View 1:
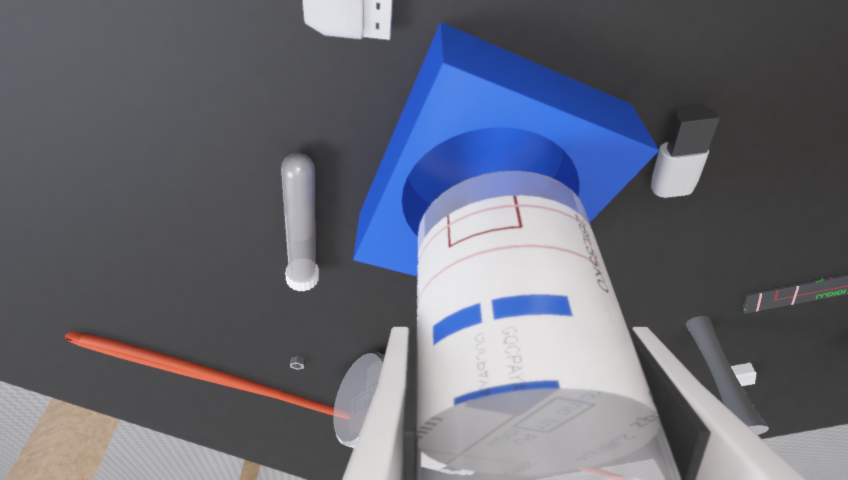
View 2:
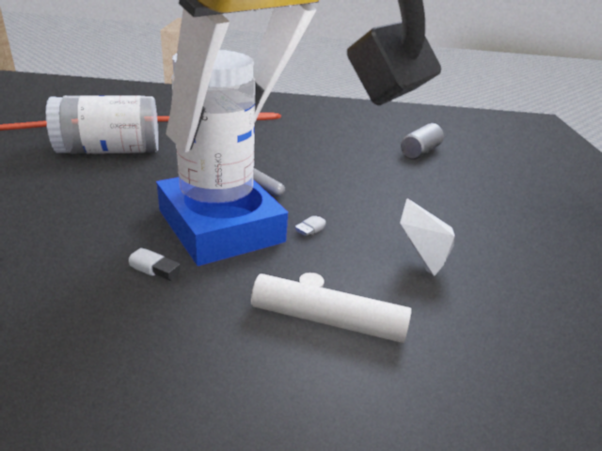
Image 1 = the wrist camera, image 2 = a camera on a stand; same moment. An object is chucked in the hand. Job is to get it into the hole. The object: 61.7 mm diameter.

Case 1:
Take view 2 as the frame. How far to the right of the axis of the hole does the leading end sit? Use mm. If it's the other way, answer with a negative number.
-5.9
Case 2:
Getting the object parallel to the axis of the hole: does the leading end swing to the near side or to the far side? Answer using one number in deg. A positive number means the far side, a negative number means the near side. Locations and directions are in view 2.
0
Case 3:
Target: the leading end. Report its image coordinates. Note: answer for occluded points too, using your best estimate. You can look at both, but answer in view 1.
(500, 232)
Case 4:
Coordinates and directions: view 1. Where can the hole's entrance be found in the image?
(489, 203)
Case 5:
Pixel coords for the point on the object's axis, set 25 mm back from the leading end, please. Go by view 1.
(508, 285)
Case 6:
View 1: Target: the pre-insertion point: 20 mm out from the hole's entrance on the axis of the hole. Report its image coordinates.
(494, 241)
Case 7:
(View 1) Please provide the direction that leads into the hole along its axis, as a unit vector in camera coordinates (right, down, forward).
[0.00, -0.73, 0.68]
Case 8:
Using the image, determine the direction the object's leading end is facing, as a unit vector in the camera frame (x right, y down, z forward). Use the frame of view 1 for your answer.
[0.00, -0.73, 0.68]
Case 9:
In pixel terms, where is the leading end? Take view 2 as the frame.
(216, 186)
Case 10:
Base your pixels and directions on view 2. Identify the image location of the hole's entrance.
(223, 198)
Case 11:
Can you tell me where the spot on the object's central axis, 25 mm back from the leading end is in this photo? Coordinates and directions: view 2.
(215, 159)
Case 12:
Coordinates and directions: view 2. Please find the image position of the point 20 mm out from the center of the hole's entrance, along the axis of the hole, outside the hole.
(223, 177)
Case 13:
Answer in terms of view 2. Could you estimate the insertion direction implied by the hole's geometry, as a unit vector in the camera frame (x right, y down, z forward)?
[-0.07, 0.83, 0.55]
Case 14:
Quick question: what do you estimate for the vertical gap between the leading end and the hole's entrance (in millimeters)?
11.1 mm
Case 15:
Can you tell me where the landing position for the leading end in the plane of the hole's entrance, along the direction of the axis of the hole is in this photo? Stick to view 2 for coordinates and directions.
(216, 197)
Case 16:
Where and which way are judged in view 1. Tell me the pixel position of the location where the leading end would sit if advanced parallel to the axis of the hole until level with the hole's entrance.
(497, 212)
